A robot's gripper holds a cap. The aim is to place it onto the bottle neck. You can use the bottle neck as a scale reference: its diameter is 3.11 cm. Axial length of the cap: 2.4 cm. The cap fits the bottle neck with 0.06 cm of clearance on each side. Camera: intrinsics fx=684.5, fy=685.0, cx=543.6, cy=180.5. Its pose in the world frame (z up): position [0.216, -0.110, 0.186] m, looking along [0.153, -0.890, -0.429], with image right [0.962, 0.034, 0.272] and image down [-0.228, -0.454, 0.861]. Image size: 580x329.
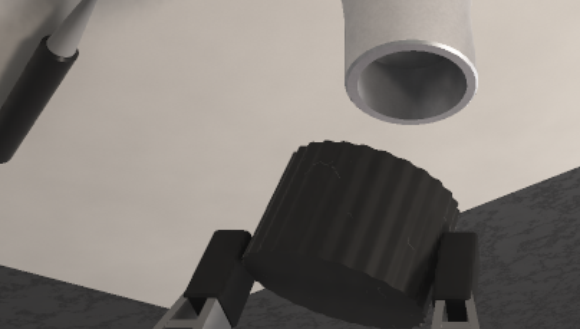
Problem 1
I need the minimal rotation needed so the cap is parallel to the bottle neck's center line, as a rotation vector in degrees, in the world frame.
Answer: [-1, 21, -2]

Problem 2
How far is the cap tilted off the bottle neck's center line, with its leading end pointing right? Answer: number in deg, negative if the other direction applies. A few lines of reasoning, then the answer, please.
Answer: Leading end at (376, 191)
20 mm back along its center line: (342, 277)
If it were straight, that would be at (378, 278)
The difference has a component of 37.0 px left
At about 5.25 px/mm, that's 37.0 / 5.25 = 7.0 mm
Its back end leans asin(7.0 / 20) = 20° that way, so its leading end points right
Answer: 20

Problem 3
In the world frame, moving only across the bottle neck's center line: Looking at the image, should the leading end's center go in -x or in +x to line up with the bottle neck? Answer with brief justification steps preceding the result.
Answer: Move right ≈ 9.0 mm, along [0.98, -0.13, 0.14]
Move away from the camera ≈ 0.4 mm, along [-0.14, -0.99, 0.05]
x: 9.0 × 0.98 + 0.4 × -0.14 = 8.8 mm
Answer: +x

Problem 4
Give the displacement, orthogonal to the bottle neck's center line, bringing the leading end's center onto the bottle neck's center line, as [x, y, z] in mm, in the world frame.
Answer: [8.8, -1.6, 1.3]

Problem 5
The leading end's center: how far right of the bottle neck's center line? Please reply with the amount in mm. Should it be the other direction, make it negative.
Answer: -9.0

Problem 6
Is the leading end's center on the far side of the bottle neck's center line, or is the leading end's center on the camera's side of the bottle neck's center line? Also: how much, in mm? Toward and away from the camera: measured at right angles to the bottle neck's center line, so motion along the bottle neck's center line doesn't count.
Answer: Camera's side, 0.4 mm

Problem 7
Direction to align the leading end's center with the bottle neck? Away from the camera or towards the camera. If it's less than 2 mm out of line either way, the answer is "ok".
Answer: ok

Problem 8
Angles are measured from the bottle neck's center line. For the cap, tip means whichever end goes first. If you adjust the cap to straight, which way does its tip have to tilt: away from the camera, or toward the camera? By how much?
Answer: Away from the camera, 4 degrees

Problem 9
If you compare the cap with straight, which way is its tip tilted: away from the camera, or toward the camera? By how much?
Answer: Toward the camera, 4 degrees

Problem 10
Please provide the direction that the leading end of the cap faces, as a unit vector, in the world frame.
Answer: [0.48, -0.05, -0.88]
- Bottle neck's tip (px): (413, 87)
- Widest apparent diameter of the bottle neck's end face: 128 px
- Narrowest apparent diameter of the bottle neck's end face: 81 px
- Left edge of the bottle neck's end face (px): (347, 88)
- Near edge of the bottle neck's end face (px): (412, 43)
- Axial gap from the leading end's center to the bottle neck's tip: 28.3 mm
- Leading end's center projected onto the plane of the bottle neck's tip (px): (373, 86)
